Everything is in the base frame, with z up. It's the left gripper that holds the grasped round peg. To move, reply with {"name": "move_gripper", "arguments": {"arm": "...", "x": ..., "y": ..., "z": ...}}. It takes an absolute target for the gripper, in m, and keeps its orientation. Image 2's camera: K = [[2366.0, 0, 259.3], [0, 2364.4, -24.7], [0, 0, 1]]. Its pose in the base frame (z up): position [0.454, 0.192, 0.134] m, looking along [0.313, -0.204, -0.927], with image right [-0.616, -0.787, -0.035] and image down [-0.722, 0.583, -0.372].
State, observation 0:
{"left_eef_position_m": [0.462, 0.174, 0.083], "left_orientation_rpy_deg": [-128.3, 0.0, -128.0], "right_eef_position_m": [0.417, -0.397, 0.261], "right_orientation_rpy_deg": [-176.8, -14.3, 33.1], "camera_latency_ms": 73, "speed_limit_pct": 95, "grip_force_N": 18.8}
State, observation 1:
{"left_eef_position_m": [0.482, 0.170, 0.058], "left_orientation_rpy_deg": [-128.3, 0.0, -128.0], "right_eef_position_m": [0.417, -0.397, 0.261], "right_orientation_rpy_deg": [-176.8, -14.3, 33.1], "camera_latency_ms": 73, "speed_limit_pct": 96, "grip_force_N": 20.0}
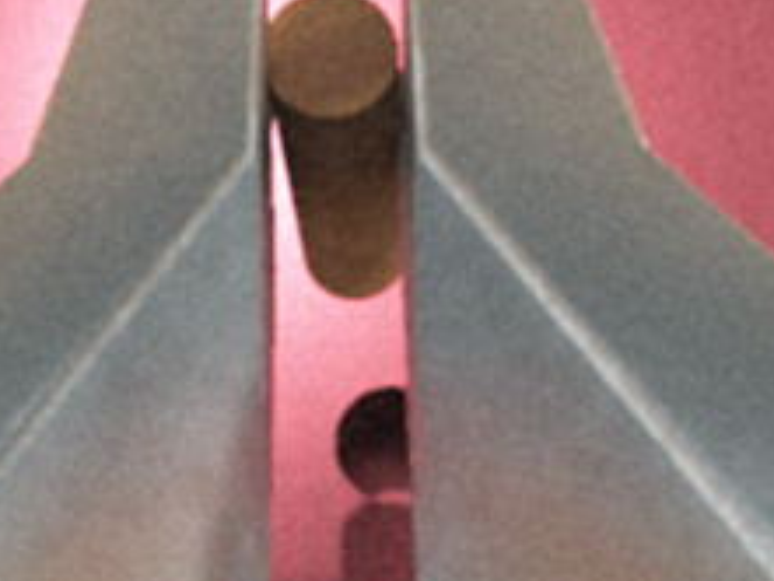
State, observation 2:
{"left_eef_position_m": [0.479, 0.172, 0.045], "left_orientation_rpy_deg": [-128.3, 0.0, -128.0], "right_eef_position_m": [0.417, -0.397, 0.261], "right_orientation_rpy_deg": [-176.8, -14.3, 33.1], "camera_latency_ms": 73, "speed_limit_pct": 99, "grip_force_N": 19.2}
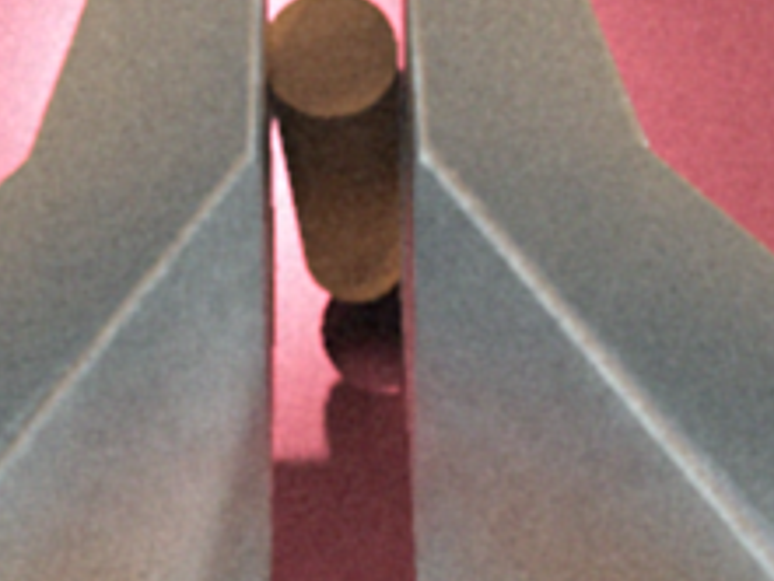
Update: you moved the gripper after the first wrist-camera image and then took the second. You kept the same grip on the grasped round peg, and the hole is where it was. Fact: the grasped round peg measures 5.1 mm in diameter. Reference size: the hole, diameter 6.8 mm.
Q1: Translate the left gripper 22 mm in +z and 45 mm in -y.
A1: {"name": "move_gripper", "arguments": {"arm": "left", "x": 0.479, "y": 0.127, "z": 0.067}}
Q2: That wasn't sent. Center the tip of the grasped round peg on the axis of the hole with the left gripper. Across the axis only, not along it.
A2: {"name": "move_gripper", "arguments": {"arm": "left", "x": 0.478, "y": 0.171, "z": 0.045}}
